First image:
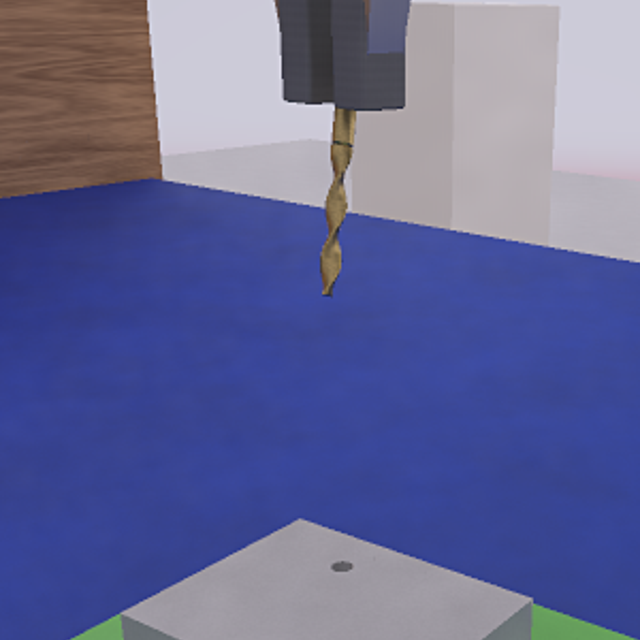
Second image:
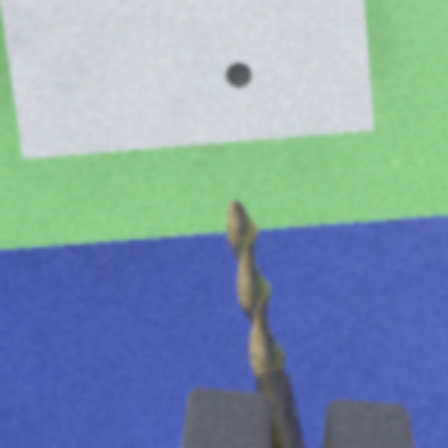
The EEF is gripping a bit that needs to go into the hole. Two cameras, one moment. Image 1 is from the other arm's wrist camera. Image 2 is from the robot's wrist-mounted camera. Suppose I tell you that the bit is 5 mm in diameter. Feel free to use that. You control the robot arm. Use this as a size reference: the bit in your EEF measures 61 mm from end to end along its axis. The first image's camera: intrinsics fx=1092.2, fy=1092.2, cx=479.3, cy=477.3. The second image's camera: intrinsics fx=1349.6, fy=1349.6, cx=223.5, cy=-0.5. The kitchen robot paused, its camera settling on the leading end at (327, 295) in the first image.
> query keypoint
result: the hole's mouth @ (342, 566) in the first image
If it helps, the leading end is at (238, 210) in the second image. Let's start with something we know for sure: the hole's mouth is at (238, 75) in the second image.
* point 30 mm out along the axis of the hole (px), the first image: (338, 457)
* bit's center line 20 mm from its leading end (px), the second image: (257, 304)
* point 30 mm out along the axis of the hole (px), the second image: (234, 125)
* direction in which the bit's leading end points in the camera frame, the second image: [-0.13, -0.56, 0.82]
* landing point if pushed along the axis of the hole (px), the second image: (247, 74)
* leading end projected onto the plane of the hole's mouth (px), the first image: (336, 564)

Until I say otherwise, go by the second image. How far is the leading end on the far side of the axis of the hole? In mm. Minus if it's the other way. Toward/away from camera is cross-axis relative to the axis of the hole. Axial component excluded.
-0.4

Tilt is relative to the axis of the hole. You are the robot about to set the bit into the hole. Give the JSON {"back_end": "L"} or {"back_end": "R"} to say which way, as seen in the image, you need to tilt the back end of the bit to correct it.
{"back_end": "L"}

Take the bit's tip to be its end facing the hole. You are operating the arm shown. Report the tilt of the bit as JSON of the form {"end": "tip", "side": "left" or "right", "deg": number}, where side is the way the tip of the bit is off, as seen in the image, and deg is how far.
{"end": "tip", "side": "left", "deg": 11}

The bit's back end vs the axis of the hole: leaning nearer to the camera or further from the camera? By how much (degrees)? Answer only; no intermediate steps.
19° further

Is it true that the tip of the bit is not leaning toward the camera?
No

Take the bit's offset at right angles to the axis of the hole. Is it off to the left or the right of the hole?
right

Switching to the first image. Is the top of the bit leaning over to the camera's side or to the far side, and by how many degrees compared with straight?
To the far side, 21 degrees.
